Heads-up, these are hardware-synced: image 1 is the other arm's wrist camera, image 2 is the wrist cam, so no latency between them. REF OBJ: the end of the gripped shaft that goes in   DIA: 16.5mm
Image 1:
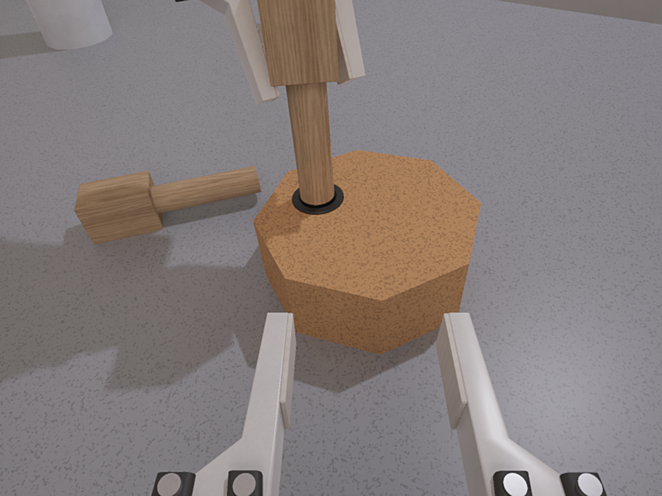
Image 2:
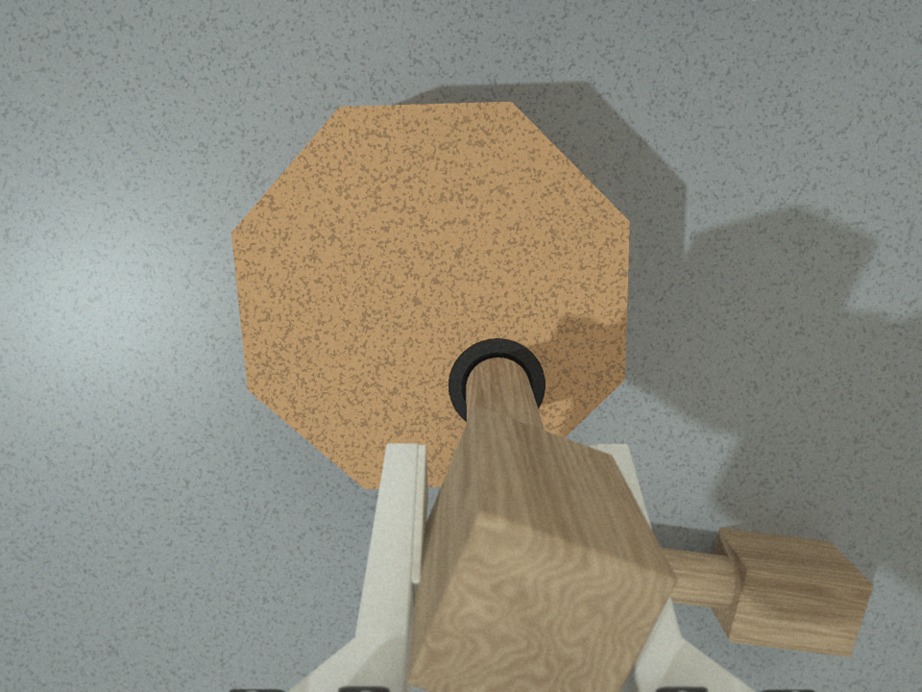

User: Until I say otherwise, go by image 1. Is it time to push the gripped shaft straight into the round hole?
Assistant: Yes. It's lined up and straight, so push it straight in.

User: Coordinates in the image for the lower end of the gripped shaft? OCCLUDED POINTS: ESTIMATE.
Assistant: (317, 194)

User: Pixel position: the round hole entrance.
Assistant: (317, 196)

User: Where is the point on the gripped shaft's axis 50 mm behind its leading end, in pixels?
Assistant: (307, 97)

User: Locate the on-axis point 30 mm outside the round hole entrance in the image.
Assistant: (312, 142)

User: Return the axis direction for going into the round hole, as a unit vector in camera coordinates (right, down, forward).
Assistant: [0.05, 0.71, 0.70]

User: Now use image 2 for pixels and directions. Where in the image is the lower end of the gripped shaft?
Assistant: (497, 388)

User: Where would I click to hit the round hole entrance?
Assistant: (497, 386)

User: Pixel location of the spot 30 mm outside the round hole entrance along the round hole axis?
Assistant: (503, 427)

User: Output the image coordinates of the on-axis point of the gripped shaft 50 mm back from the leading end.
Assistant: (511, 467)

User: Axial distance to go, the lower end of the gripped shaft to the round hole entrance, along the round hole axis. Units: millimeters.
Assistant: 1 mm

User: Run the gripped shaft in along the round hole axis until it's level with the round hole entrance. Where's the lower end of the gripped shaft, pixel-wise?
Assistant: (497, 386)

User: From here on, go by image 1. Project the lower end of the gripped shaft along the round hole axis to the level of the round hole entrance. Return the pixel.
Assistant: (317, 196)

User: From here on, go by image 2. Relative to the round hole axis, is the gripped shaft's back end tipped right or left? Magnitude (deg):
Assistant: 0°

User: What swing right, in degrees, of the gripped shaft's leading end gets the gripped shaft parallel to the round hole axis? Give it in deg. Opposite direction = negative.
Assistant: 0
